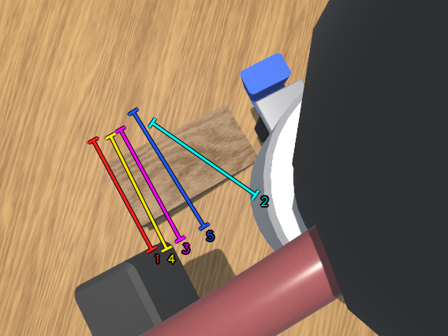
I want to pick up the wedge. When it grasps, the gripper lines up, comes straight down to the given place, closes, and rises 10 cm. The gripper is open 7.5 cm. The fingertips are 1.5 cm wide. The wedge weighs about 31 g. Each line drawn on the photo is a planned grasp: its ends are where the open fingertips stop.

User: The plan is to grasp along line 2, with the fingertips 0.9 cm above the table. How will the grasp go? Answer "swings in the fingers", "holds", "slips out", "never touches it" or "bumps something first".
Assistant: slips out
